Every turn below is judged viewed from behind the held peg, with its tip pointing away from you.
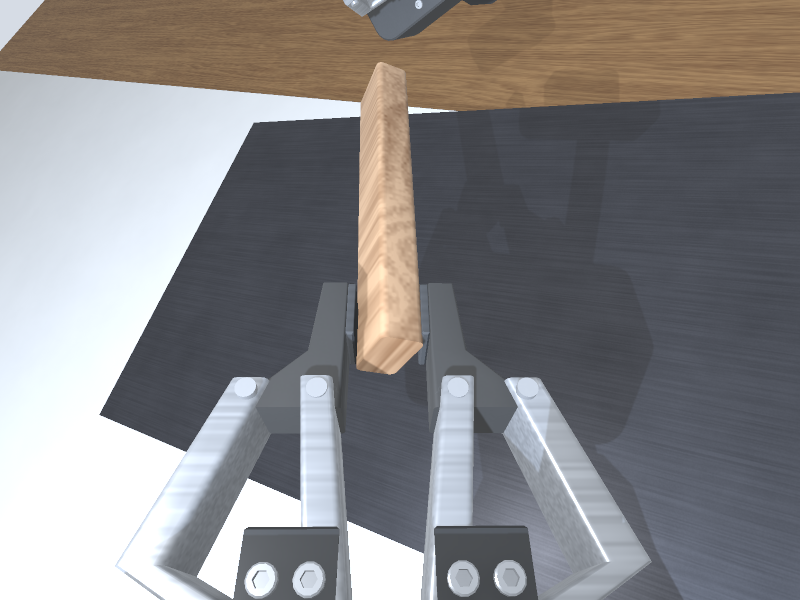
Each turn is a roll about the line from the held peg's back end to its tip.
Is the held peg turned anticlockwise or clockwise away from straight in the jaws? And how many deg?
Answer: 21.9 degrees clockwise
